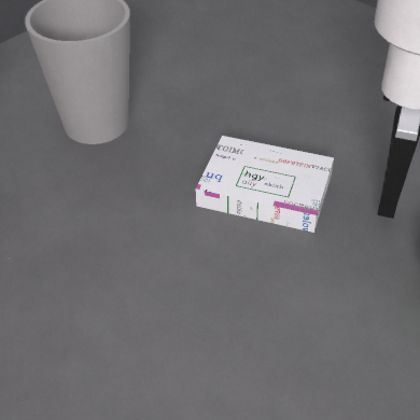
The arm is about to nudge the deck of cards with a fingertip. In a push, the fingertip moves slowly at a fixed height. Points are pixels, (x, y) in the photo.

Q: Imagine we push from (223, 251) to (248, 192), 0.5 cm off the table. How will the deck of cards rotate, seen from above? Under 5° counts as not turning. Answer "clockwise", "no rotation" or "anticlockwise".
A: clockwise
